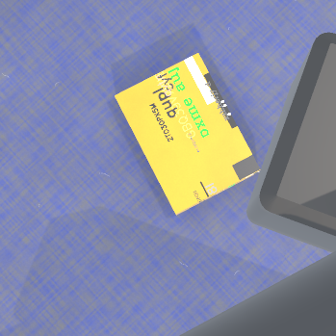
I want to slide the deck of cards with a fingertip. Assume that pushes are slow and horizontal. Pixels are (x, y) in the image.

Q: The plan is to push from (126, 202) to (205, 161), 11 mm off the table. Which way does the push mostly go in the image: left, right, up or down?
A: right

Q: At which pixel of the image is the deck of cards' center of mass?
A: (187, 134)

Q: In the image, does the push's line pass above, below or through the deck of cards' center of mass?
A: Below it

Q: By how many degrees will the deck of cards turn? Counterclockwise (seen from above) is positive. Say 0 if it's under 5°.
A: 36
